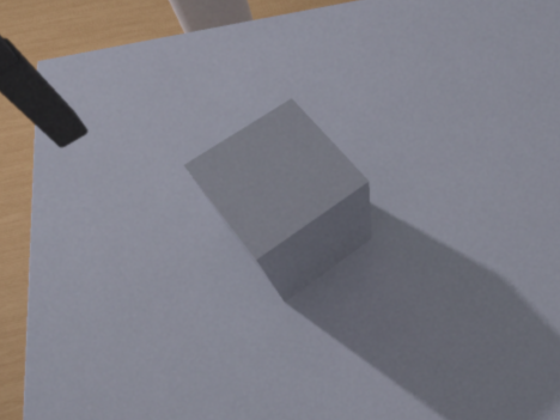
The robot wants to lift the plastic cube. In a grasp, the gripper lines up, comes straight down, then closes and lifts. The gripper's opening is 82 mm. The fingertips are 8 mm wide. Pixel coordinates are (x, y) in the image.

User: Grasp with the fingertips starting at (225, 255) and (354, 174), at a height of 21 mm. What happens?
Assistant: It's held firmly, and lifts cleanly.
